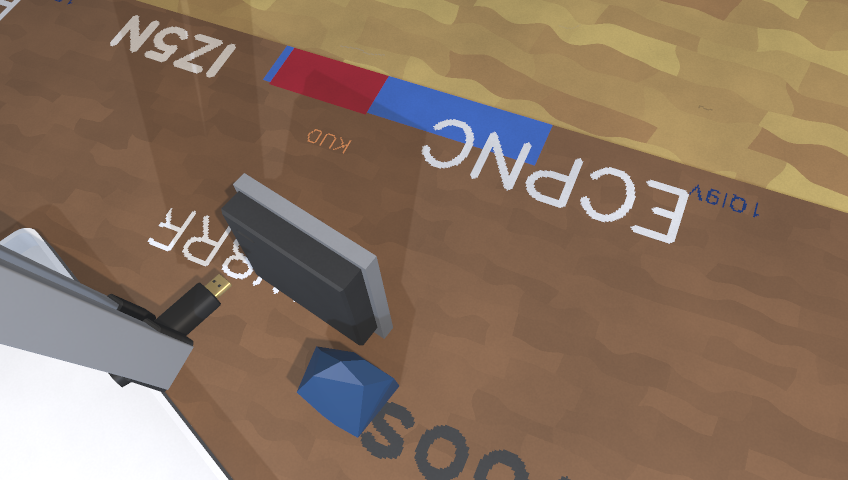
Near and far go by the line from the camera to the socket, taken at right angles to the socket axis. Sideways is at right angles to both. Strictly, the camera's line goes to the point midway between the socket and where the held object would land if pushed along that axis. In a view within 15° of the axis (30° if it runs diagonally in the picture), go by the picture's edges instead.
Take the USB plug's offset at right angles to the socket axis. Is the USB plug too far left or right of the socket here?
right

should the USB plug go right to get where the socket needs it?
no

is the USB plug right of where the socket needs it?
yes

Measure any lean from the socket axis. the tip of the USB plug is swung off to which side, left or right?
right

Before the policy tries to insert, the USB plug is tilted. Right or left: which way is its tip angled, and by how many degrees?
Right, 6 degrees

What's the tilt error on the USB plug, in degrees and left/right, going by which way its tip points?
6° right

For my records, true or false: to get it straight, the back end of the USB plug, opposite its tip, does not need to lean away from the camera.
True
